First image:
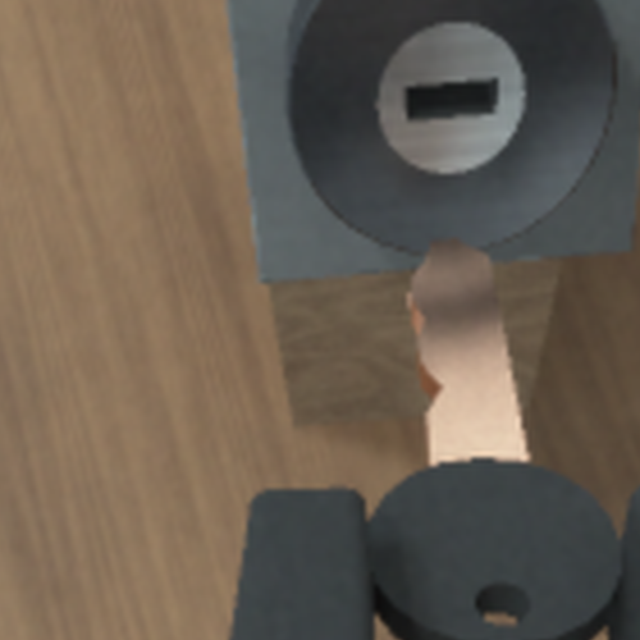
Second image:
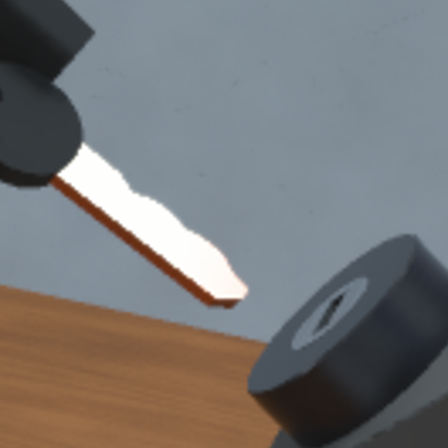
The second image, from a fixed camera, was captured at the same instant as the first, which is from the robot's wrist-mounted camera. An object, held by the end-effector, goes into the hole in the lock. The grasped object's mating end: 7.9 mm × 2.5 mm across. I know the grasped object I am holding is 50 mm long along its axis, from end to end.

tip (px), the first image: [443, 250]
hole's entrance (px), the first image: [451, 100]
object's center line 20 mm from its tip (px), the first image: [464, 387]
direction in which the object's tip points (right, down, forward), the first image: [-0.03, -0.78, 0.63]
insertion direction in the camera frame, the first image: [-0.02, -0.65, 0.76]
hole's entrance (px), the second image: [329, 313]
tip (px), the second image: [239, 298]
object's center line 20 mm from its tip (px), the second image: [129, 212]
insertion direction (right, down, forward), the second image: [0.71, 0.69, 0.16]
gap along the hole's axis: 8.5 mm
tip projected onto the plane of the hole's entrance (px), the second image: [280, 340]
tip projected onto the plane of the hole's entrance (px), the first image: [435, 214]
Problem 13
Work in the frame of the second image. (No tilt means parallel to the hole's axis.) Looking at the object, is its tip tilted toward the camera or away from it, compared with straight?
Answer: toward
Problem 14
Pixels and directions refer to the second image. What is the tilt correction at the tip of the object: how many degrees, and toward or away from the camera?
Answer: 7° away from the camera
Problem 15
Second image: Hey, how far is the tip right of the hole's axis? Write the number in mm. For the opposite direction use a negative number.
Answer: -7.5
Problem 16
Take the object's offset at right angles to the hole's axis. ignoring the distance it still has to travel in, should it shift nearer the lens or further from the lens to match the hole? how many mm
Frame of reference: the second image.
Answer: nearer the lens, 8.3 mm
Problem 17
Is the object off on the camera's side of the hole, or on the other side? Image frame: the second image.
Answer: the other side
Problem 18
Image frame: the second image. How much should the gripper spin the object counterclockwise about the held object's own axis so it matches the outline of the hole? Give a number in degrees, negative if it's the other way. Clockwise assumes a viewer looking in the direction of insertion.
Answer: 4
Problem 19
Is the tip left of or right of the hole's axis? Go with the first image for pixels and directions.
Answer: left
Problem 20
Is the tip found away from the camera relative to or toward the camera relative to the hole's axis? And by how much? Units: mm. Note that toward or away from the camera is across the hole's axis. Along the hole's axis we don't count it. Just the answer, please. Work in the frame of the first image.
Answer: 10.4 mm away
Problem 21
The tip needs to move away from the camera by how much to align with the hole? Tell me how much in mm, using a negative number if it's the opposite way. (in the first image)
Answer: -10.4
